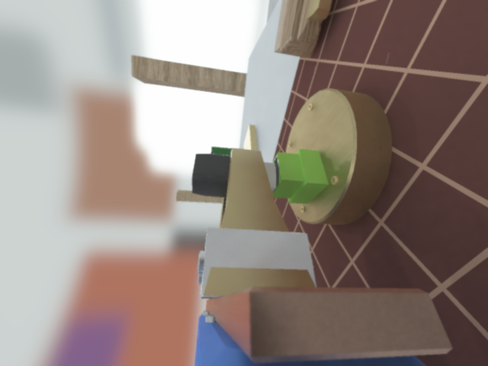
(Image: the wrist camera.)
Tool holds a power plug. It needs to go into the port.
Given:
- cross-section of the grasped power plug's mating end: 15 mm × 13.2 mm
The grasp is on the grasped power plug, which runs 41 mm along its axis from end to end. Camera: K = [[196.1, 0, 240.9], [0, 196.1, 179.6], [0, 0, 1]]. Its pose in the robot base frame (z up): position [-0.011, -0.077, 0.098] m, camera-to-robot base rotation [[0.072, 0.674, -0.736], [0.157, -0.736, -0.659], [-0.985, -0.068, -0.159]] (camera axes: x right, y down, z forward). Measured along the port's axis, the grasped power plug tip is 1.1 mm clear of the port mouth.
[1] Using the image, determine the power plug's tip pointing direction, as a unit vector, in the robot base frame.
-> [0.02, -0.02, -1.00]
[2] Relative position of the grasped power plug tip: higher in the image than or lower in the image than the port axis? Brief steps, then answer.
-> Tip at [271, 181], port at [273, 175]
Gap along the axis ≈ 1.1 mm
Pushed straight in, it lands at [273, 181]
Its miss has a component of 6.4 px toward the bottom of the picture
Scale that way ≈ 1.87 px/mm
Offset = 6.4 / 1.87 = 3.4 mm
=> lower
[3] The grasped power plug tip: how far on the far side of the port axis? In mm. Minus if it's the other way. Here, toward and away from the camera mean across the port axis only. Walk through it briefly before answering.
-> Tip at [271, 181], port at [273, 175]
Gap along the axis ≈ 1.1 mm
Pushed straight in, it lands at [273, 181]
Its miss has a component of 0.4 px to the near side
Scale that way ≈ 0.6 px/mm
Offset = 0.4 / 0.6 = 0.7 mm
=> -0.7
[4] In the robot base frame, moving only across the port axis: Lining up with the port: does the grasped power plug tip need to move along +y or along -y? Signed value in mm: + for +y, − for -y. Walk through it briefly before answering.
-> Move toward the bottom of the picture ≈ -3.4 mm, along [0.65, -0.76, 0.00]
Move to the far side ≈ 0.6 mm, along [-0.76, -0.65, 0.00]
y: -3.4 × -0.76 + 0.6 × -0.65 = 2.2 mm
=> +2.2
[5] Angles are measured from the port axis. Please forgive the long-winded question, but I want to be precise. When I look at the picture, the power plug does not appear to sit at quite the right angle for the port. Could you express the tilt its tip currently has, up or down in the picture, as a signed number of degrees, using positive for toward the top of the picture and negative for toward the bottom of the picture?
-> -2°
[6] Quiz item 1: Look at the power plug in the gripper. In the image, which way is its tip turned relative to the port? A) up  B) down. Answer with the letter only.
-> B
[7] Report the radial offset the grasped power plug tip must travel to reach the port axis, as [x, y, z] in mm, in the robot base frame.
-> [-2.7, 2.2, 0.0]
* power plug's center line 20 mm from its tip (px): [234, 177]
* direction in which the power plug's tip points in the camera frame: [0.98, 0.10, 0.16]
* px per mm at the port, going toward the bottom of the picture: 1.9
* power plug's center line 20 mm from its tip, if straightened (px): [234, 179]
